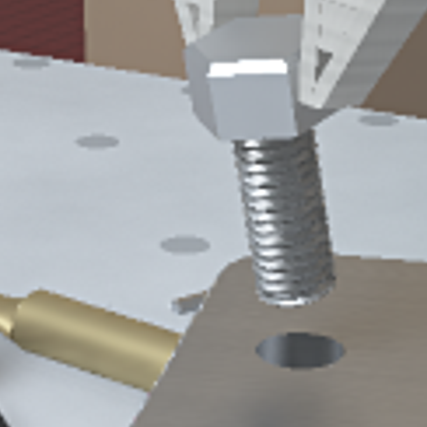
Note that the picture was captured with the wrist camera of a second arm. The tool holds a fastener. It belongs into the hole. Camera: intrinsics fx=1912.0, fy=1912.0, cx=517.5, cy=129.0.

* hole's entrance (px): [300, 350]
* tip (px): [297, 287]
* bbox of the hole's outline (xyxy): [255, 332, 344, 368]
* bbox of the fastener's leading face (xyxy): [258, 268, 336, 307]
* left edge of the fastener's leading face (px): [258, 292]
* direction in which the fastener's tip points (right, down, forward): [0.09, 0.90, 0.42]

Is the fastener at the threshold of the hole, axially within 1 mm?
no
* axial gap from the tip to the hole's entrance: 10 mm
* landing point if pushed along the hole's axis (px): [295, 352]
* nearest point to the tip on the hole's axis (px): [302, 285]
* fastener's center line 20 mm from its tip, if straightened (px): [301, 157]

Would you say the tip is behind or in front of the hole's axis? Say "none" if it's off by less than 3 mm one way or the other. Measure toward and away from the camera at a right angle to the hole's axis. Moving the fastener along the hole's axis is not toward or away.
none

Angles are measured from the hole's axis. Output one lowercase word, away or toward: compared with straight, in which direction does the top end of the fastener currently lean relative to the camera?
toward

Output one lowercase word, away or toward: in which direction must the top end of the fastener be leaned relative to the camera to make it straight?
away
